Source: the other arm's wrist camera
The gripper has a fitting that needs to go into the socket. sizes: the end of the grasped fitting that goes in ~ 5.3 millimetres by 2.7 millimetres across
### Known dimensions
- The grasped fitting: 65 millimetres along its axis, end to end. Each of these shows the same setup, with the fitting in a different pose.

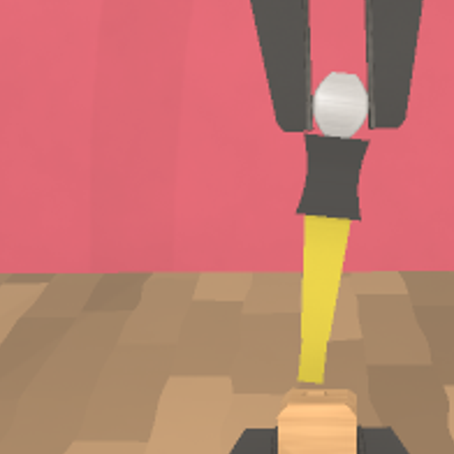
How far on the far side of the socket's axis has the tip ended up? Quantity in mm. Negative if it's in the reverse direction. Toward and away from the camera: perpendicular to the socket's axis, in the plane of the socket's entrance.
0

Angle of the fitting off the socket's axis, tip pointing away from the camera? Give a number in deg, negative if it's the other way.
0

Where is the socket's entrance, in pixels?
(315, 392)

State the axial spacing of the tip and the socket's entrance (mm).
3 mm

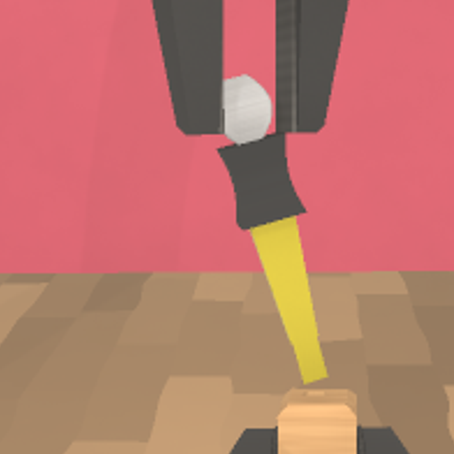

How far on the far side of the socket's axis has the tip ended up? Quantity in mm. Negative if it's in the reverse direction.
-1

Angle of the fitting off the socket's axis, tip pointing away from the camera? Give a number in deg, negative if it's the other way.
+4

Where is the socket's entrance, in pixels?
(315, 392)

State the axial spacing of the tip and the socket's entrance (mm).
4 mm

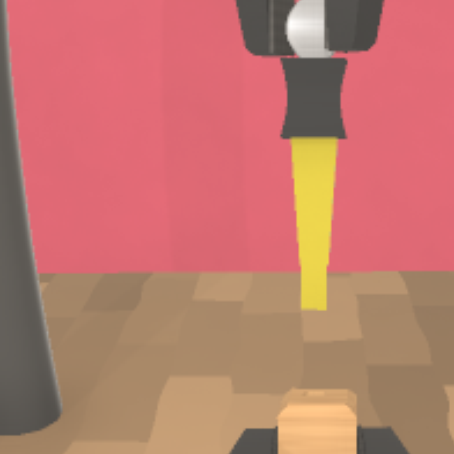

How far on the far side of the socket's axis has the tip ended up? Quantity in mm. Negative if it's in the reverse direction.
0

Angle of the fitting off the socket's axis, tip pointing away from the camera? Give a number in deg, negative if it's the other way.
-1

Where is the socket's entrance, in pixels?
(315, 392)

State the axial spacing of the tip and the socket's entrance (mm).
19 mm

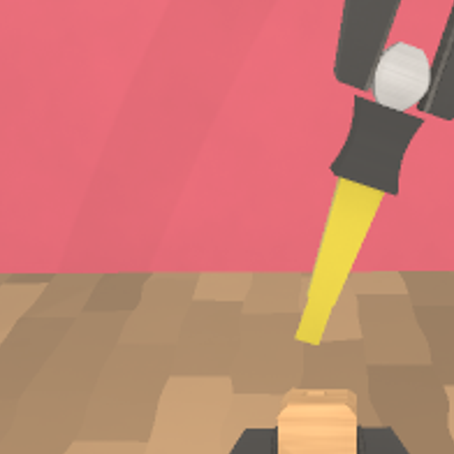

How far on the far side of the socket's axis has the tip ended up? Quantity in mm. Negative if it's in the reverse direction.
0

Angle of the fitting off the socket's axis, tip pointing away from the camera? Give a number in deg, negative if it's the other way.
+4

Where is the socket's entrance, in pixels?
(315, 392)

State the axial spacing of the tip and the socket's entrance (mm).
12 mm

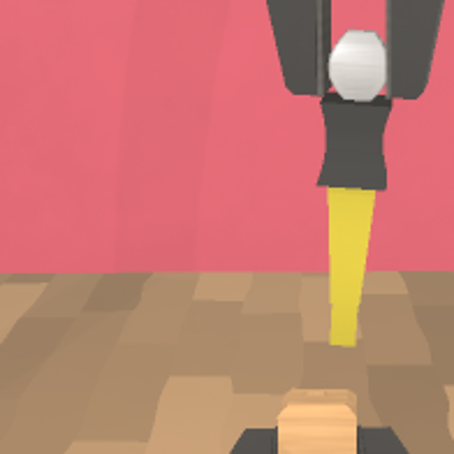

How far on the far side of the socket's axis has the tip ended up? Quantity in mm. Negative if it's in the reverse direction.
-1

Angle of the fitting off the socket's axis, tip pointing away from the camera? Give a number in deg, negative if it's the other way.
+13

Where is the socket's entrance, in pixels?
(315, 392)

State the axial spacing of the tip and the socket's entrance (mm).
11 mm

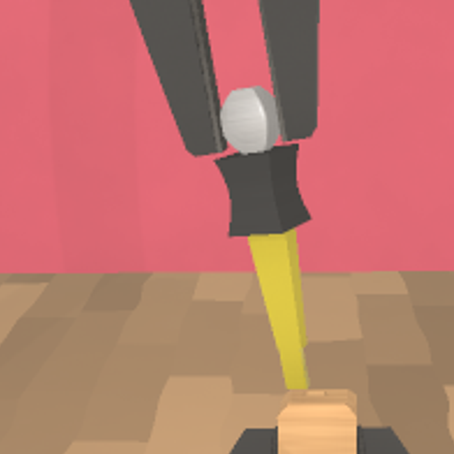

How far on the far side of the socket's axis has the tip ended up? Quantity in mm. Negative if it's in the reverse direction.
+3

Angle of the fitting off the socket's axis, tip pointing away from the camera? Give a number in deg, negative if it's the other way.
+5

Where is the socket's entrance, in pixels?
(315, 392)

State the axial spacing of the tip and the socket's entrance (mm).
1 mm

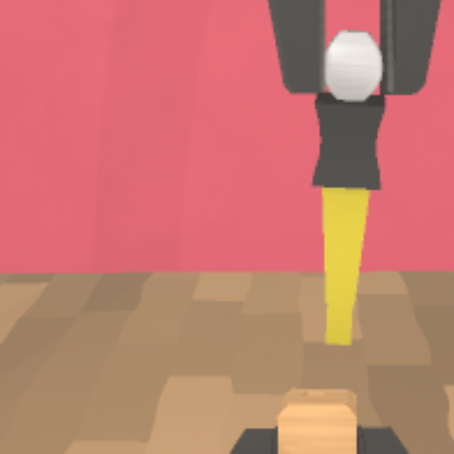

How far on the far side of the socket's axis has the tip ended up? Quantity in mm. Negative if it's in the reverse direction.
0

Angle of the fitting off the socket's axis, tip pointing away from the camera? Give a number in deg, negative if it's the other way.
+13

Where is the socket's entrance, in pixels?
(315, 392)

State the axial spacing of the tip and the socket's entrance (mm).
11 mm

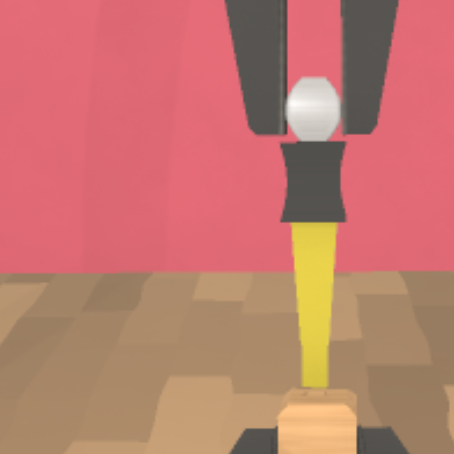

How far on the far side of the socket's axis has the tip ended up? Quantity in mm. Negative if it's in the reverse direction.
0

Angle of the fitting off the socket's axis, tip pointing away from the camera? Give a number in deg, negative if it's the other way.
0

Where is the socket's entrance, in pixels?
(315, 392)

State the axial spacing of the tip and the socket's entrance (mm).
2 mm
